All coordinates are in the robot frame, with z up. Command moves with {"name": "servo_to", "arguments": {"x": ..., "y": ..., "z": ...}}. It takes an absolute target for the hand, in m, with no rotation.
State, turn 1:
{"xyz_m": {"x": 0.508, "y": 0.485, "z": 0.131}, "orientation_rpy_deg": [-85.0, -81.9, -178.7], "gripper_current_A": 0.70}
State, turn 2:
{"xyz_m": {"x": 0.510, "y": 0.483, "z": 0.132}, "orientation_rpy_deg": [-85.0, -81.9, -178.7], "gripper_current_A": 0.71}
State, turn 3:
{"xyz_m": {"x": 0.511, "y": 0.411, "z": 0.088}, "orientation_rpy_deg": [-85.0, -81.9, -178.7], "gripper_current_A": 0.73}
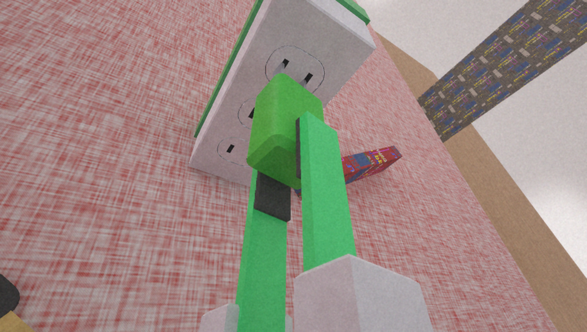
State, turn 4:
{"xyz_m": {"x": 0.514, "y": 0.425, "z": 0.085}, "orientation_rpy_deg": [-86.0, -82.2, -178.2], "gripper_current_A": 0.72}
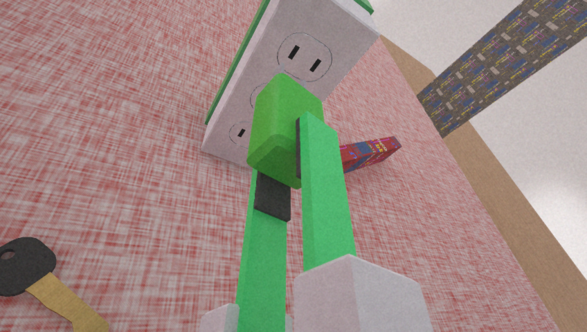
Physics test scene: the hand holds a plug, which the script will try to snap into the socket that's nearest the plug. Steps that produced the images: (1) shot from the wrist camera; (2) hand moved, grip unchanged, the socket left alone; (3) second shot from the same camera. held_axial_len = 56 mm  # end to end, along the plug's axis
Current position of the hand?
{"x": 0.514, "y": 0.425, "z": 0.085}
